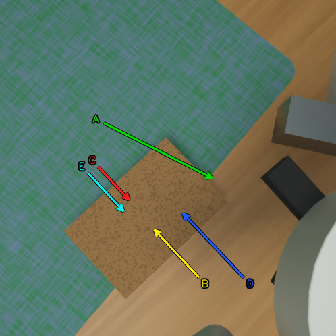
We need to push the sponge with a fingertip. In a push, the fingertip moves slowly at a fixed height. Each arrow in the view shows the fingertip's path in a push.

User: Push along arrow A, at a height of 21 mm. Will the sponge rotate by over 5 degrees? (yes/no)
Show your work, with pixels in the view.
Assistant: The push goes from (104, 123) to (211, 177).
In the view, it goes mostly right.
The center of mass is at (145, 217).
The push's line passes above the center of mass.
Pushing right, above the center of mass, turns it clockwise.
Answer: yes
